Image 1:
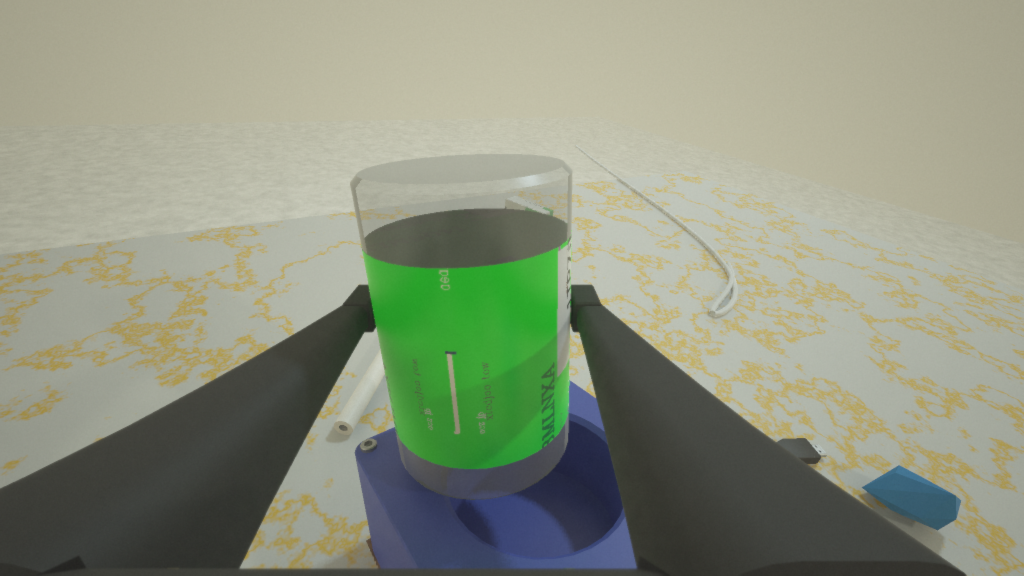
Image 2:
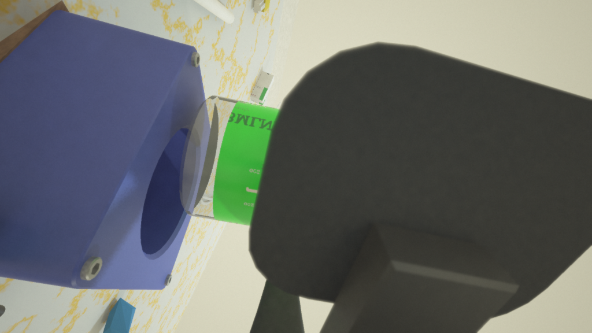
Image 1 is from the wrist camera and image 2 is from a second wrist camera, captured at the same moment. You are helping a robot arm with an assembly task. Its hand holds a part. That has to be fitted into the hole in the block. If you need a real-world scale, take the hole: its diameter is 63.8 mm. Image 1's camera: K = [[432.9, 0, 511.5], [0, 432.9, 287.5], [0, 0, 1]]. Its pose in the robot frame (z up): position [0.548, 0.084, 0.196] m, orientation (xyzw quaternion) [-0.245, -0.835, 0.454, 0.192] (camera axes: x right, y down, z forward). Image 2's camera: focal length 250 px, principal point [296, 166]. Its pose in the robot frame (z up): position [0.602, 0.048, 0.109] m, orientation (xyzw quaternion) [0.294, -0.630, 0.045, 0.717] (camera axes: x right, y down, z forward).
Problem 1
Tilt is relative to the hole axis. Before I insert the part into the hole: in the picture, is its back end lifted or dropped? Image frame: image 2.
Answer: Lifted
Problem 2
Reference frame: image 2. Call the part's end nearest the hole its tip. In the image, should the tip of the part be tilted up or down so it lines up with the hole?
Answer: up
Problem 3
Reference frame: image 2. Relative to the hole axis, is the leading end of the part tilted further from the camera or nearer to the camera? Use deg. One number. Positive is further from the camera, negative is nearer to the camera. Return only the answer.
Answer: 1
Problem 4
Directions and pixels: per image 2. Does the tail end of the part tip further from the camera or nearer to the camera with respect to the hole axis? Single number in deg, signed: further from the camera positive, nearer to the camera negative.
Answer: -1
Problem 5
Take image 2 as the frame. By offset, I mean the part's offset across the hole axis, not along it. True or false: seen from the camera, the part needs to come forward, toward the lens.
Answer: False
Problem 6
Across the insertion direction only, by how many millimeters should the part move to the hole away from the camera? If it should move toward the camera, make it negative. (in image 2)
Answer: +3 mm
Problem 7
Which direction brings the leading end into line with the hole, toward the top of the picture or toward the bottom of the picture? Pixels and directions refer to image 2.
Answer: down
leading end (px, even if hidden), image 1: [484, 433]
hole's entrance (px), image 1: [535, 467]
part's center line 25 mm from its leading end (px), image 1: [480, 376]
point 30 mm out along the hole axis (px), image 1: [537, 399]
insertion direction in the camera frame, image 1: [0.00, 0.92, 0.40]
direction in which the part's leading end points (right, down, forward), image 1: [0.04, 0.92, 0.40]
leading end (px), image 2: [202, 155]
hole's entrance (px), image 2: [177, 190]
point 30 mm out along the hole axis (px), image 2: [235, 202]
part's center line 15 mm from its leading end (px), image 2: [231, 160]
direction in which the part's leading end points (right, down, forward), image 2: [-0.98, -0.19, -0.10]
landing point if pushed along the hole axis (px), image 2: [185, 151]
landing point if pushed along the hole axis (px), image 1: [485, 451]
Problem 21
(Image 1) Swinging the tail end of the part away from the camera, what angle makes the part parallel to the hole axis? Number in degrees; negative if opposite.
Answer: 0
